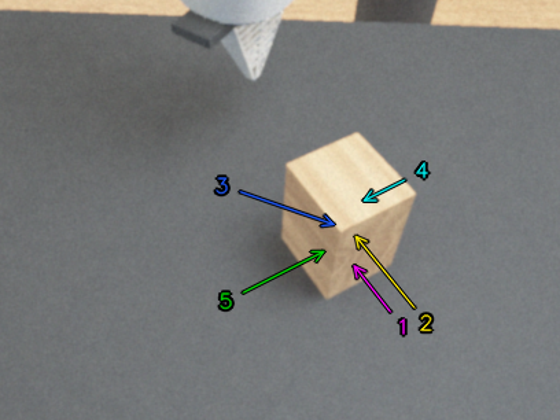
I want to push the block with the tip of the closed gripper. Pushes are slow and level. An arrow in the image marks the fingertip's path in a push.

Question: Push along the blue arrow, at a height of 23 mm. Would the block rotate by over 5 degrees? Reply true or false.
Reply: true
